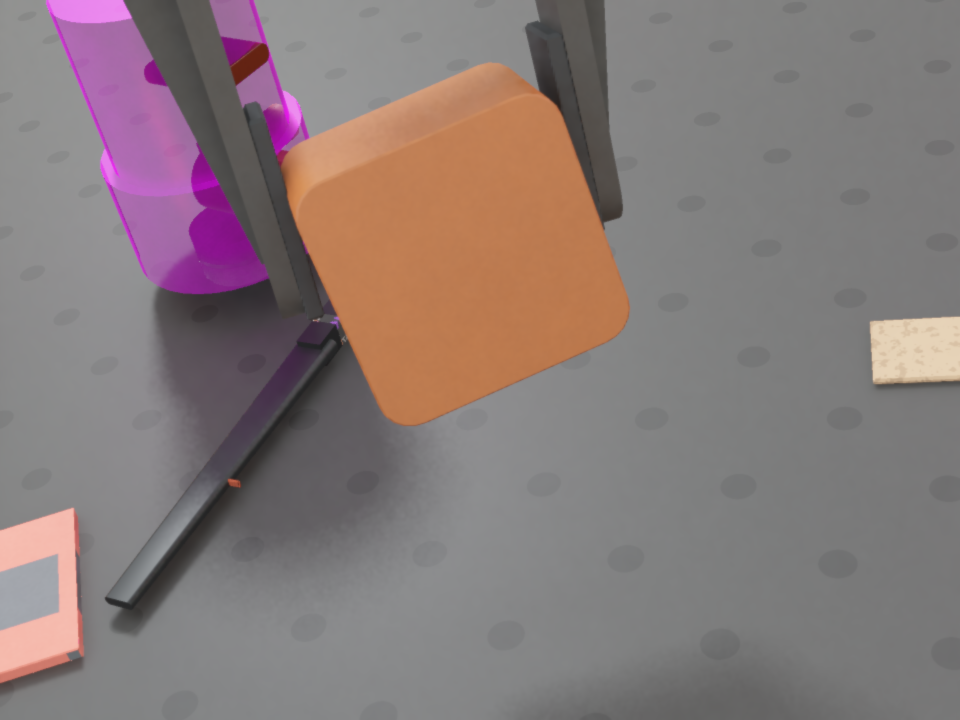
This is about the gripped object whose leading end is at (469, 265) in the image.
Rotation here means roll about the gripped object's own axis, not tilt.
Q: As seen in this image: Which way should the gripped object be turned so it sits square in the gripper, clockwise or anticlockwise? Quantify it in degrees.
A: clockwise, 7.4°

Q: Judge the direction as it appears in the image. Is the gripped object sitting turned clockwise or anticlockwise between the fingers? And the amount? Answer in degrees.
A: anticlockwise, 7.4°

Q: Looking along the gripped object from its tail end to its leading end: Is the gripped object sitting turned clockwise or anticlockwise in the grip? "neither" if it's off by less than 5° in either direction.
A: clockwise
